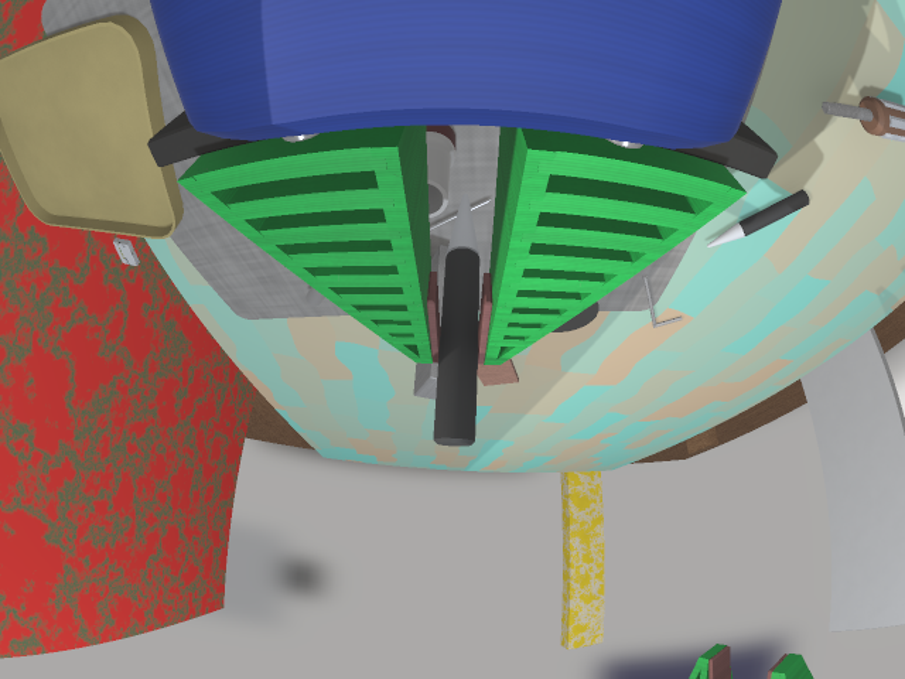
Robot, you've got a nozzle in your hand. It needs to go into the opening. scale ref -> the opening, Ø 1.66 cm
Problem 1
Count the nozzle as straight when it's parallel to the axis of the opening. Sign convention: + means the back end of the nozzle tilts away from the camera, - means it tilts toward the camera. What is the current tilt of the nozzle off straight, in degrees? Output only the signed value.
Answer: +7
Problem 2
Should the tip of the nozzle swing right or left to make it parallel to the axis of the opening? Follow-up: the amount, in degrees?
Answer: 0°
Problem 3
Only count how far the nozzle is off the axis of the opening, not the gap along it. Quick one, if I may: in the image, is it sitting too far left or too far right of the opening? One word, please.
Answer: right
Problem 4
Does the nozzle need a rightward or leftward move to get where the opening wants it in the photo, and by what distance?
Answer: Leftward, 16.7 mm
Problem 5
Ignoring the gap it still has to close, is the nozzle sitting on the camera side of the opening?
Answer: Yes
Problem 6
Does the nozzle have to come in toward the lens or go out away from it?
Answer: out
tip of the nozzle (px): (465, 195)
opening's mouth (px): (422, 199)
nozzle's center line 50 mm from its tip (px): (460, 307)
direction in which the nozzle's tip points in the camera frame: [0.05, -0.92, 0.39]
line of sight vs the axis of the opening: 38°
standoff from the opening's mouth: 0.0015 m
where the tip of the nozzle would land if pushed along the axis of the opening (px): (465, 193)
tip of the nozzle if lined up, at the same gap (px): (422, 201)
